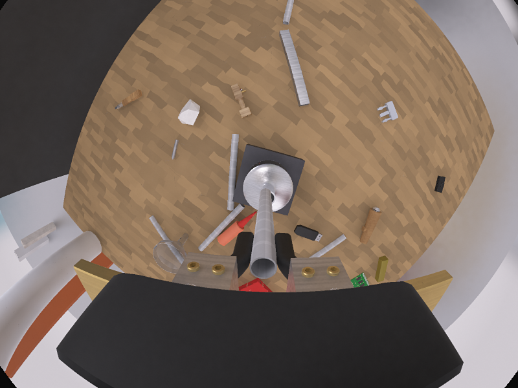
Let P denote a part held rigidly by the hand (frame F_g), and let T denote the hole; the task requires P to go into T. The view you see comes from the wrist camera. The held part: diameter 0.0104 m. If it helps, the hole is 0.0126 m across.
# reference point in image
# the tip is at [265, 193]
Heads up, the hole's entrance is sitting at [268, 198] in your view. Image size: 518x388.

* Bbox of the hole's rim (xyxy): [262, 192, 274, 203]
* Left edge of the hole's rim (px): [262, 198]
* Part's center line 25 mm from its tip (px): [265, 200]
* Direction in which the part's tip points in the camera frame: [0.03, -0.21, 0.98]
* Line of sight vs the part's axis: 13.6 deg
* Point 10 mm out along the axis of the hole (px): [268, 201]
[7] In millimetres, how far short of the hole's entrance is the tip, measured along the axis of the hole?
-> Can't tell exactly from this far: about 0 to 19 mm. A closer look would help.
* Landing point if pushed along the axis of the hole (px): [265, 189]
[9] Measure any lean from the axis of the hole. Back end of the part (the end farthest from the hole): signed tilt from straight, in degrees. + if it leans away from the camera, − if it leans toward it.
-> -3.0°
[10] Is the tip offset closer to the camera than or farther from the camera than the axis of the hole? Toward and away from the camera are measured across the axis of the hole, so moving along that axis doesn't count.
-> Closer
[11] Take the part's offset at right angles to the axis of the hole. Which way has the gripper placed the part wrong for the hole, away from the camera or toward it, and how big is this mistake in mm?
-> Toward the camera, 9.6 mm.
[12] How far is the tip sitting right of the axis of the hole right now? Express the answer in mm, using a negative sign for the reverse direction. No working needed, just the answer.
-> -2.7
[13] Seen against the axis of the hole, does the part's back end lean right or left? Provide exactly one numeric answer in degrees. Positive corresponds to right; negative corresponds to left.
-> 0.1
